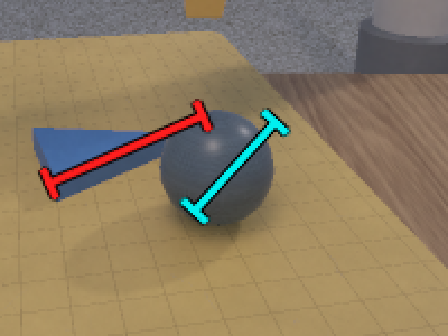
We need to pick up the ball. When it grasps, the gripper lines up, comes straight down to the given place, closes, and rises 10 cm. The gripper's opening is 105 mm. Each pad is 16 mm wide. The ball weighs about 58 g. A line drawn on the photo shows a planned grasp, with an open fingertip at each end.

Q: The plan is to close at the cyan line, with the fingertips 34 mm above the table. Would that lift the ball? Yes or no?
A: Yes
